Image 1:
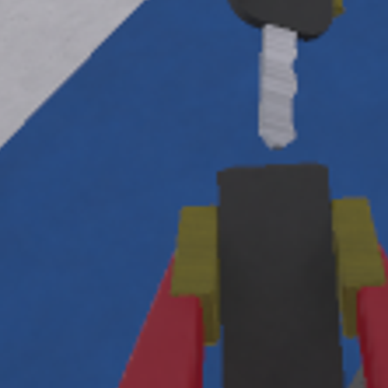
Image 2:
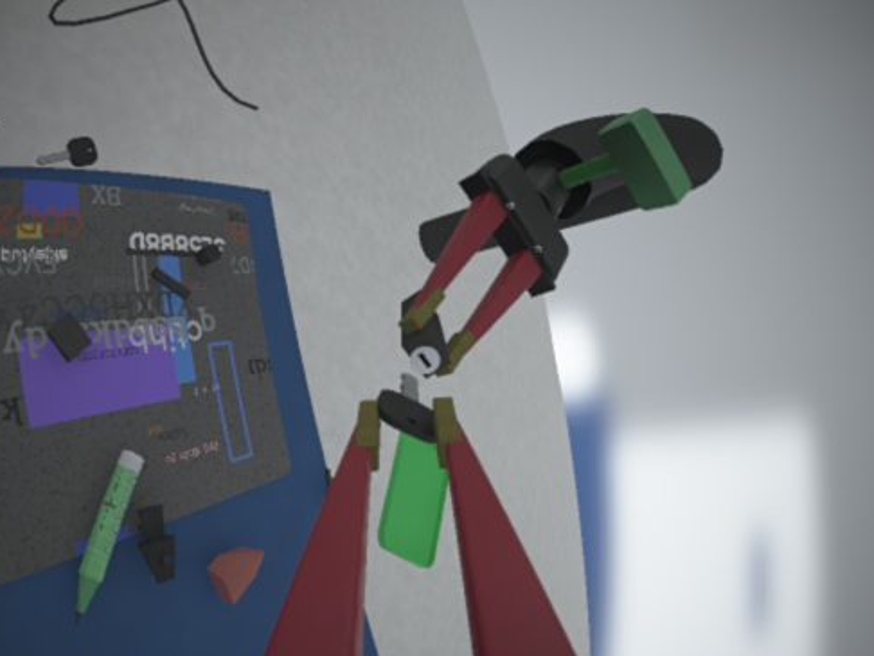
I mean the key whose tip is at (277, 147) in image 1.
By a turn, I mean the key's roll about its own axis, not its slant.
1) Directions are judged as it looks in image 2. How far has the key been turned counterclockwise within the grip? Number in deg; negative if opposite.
-30

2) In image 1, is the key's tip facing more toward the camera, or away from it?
toward
